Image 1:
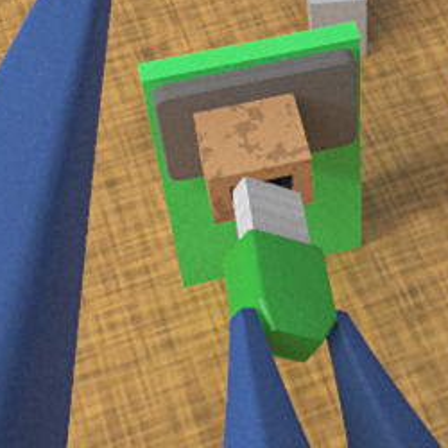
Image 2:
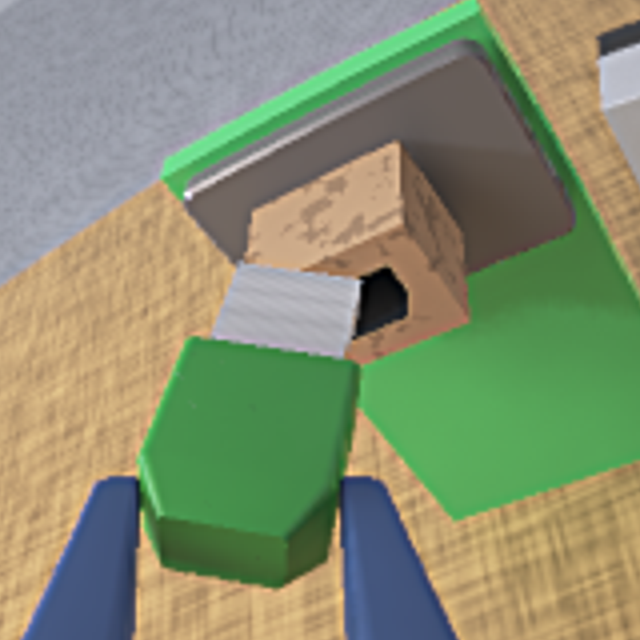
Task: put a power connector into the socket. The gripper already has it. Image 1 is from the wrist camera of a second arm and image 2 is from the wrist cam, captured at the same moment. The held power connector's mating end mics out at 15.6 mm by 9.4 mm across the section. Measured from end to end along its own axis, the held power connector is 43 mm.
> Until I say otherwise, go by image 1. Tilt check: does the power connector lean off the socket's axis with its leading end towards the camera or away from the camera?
away
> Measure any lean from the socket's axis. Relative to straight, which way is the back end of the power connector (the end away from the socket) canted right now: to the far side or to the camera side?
Camera side
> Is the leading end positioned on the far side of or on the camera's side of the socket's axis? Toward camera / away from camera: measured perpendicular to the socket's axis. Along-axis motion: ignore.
camera's side
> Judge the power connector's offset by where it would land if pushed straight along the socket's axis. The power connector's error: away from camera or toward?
Toward the camera.
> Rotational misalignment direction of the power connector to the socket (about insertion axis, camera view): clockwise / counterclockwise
clockwise
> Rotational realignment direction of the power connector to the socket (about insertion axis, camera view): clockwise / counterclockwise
counterclockwise
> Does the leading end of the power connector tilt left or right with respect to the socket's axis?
right
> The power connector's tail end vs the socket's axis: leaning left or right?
left
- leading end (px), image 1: (262, 196)
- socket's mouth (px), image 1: (262, 191)
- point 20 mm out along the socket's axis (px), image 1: (279, 258)
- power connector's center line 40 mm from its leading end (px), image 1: (286, 333)
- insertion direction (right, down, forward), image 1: [-0.25, -0.72, 0.64]
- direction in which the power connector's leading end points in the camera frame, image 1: [-0.19, -0.64, 0.74]
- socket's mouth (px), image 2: (356, 309)
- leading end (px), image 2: (298, 299)
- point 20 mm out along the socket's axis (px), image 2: (353, 411)
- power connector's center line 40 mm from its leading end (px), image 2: (229, 528)
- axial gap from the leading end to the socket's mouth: 9.5 mm
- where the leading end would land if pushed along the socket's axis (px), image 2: (302, 254)
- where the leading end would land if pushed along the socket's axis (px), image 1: (254, 164)
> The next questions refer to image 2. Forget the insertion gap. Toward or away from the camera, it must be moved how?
Away from the camera
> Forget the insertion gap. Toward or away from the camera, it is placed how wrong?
Too much toward the camera
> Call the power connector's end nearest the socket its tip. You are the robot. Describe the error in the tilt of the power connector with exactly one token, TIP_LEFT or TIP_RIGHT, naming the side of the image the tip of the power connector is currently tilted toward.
TIP_RIGHT
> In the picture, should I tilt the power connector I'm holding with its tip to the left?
Yes
